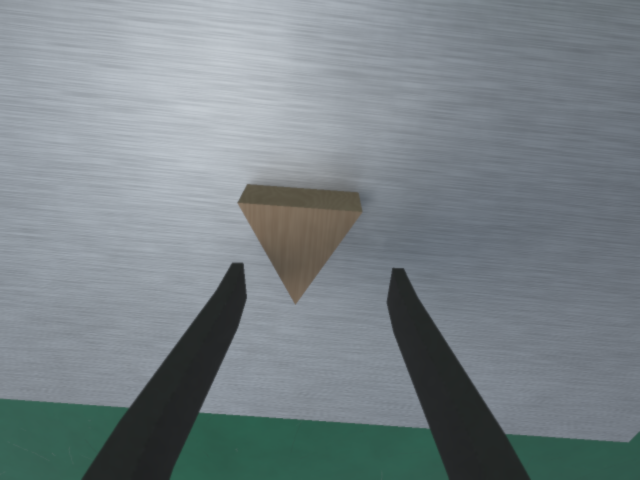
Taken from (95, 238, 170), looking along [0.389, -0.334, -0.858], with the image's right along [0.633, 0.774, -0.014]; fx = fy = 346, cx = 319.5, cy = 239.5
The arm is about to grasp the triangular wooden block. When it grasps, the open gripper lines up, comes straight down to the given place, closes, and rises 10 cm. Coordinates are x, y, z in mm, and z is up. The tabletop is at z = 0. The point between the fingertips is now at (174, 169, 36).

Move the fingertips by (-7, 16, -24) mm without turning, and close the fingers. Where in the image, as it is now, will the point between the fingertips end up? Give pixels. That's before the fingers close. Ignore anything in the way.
(333, 231)

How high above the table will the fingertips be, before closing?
12 mm

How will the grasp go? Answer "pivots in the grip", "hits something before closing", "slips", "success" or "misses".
hits something before closing
